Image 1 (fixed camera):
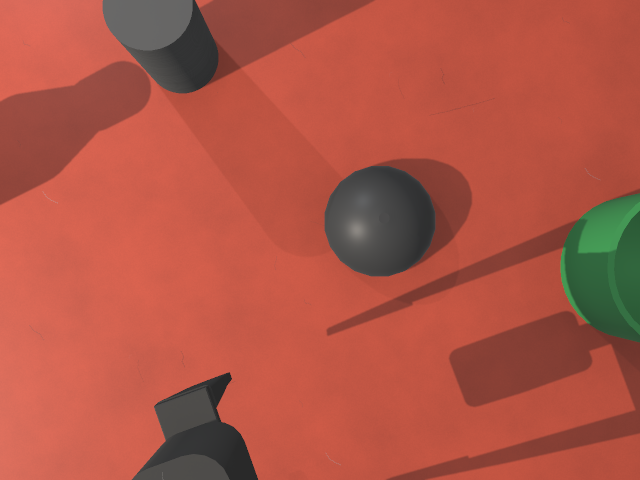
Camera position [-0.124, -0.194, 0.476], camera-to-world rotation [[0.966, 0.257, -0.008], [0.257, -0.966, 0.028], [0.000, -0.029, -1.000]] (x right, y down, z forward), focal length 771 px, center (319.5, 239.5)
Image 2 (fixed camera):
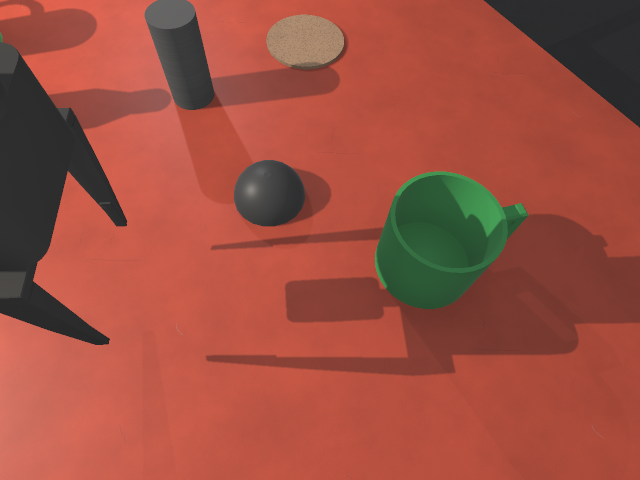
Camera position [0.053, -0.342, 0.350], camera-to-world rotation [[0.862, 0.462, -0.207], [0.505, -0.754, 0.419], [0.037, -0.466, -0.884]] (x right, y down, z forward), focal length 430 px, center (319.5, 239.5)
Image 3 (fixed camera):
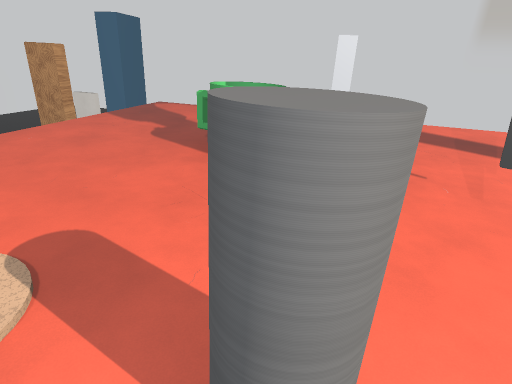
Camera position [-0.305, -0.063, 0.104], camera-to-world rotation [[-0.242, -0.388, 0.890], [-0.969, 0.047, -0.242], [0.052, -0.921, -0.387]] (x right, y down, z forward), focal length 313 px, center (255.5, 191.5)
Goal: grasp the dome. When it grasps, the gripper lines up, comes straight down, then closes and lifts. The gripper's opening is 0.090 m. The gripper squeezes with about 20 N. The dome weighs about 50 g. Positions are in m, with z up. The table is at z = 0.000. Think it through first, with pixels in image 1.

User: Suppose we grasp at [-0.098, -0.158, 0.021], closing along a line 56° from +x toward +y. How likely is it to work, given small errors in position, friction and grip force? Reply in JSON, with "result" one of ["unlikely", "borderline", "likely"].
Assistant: Open fingertips: [321, 265] and [436, 165]
Their height above the table: 0.021 m
Way in: clear.
The fingers overlap it by 0.014 m from their tips.
They meet a corner or a slope.
That's too steep for friction to hold.
Answer: {"result": "unlikely"}
